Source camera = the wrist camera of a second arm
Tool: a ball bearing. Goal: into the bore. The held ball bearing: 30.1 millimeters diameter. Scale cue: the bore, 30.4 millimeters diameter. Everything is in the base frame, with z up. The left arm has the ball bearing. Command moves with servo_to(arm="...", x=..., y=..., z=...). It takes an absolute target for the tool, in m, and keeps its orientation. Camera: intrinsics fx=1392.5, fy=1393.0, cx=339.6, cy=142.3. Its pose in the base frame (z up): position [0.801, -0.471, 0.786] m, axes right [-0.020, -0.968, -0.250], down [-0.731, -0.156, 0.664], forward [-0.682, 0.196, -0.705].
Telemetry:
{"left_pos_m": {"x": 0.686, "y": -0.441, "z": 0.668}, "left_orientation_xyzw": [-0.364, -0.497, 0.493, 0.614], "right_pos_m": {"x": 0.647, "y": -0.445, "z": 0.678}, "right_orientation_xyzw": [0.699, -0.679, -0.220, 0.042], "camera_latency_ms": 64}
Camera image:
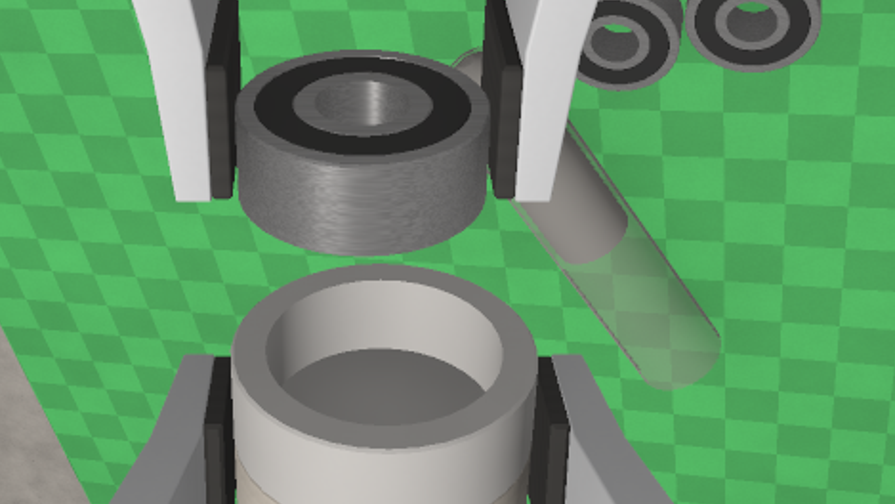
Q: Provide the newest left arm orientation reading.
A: [-0.364, -0.497, 0.493, 0.614]
